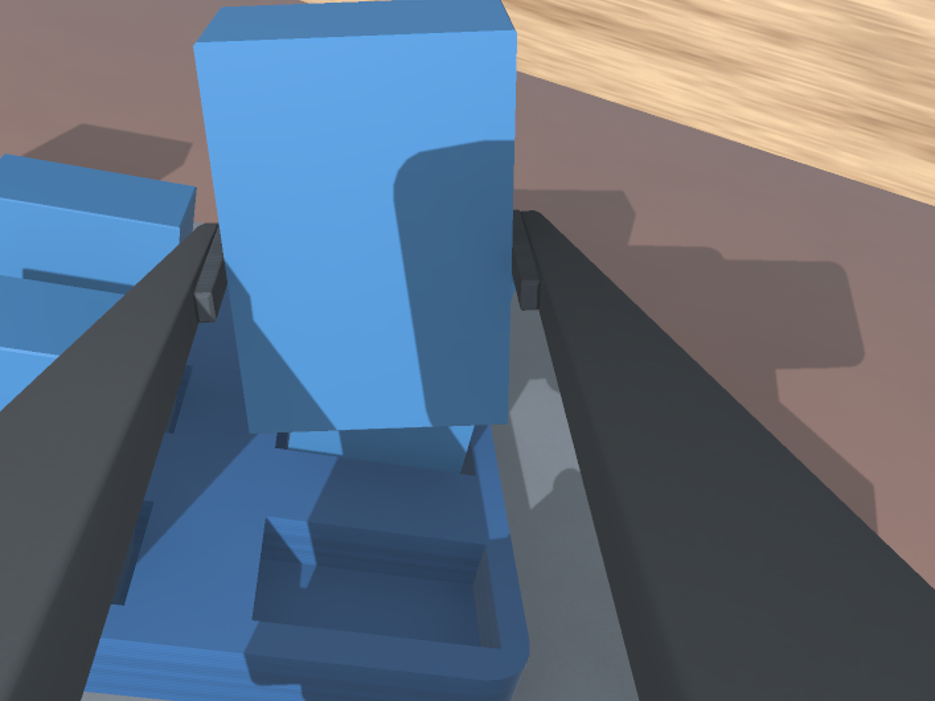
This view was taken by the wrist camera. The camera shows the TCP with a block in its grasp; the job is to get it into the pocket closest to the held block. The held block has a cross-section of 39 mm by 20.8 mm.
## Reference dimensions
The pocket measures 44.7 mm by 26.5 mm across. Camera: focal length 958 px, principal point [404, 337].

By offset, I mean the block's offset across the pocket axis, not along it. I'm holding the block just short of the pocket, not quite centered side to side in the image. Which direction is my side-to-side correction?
Rightward.
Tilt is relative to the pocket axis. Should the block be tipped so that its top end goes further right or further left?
right
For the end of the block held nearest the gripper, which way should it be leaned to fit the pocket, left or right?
right
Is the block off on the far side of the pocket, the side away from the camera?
No
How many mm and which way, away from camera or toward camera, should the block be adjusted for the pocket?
4.6 mm away from the camera.
